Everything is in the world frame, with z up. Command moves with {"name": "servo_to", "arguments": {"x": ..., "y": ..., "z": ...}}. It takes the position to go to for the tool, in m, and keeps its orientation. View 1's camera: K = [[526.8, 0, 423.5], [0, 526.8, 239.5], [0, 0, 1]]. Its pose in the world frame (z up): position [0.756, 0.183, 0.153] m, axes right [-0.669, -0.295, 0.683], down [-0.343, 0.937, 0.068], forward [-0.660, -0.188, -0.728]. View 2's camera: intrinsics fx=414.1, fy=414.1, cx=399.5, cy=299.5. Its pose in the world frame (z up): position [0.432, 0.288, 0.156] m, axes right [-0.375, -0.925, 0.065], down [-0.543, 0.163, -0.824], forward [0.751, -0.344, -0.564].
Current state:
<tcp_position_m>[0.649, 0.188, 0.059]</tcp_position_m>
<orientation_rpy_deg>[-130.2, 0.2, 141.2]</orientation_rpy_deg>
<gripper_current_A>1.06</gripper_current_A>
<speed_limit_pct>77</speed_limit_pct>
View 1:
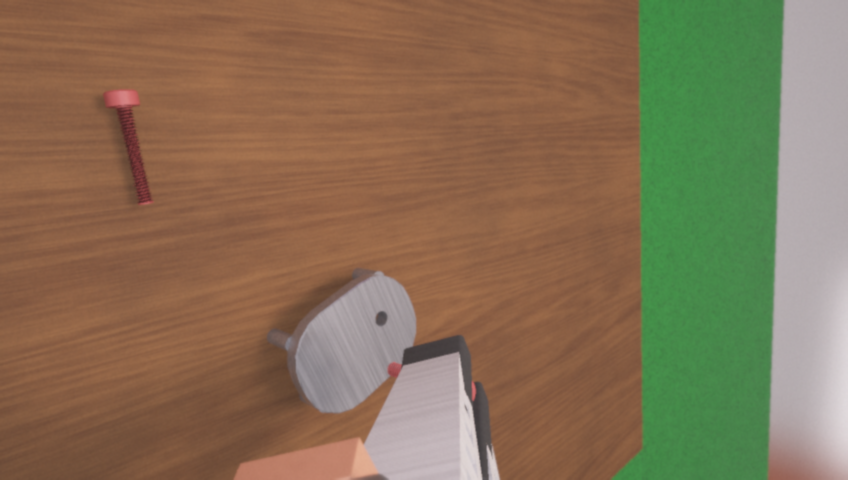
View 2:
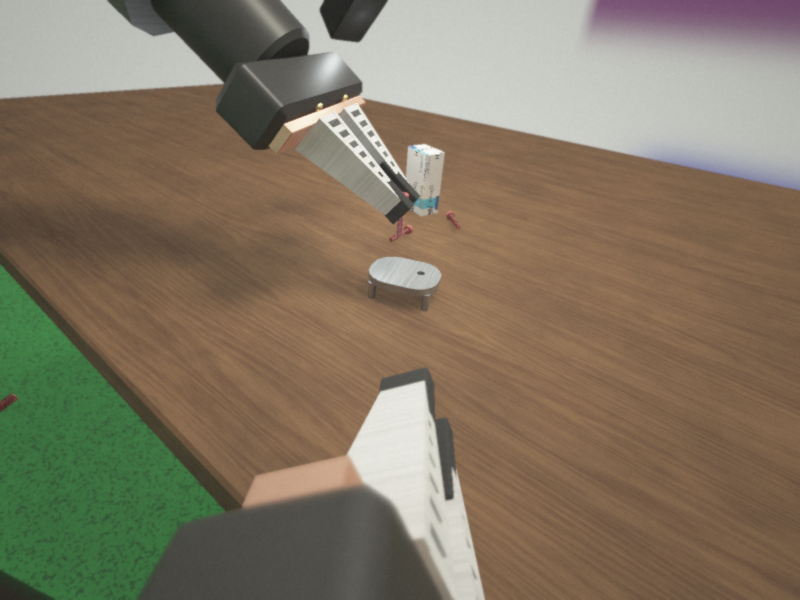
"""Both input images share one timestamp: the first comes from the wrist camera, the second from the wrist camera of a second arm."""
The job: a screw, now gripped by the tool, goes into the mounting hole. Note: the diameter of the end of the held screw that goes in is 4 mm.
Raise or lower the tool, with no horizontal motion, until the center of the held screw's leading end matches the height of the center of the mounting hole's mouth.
{"name": "servo_to", "arguments": {"x": 0.649, "y": 0.188, "z": 0.036}}
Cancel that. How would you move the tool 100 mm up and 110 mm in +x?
{"name": "servo_to", "arguments": {"x": 0.759, "y": 0.188, "z": 0.159}}
